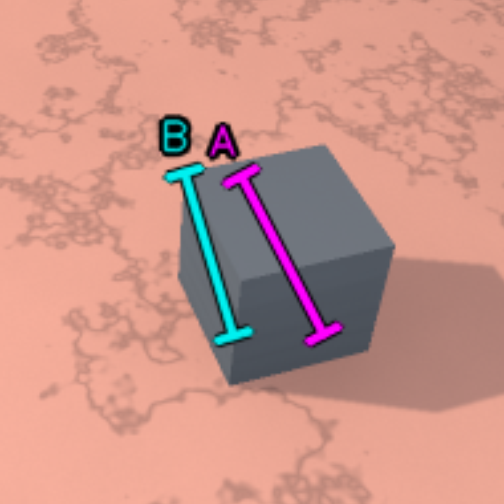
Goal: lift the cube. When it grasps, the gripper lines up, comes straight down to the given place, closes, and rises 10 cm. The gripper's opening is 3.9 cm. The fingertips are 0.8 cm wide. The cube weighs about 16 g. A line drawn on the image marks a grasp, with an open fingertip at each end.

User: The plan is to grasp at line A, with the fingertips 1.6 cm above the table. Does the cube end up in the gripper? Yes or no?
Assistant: Yes
